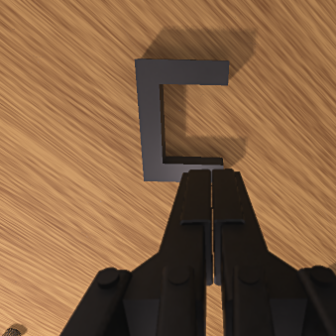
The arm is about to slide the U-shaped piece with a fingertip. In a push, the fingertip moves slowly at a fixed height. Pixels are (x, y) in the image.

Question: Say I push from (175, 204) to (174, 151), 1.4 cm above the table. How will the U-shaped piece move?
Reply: It slides along with almost no turn.
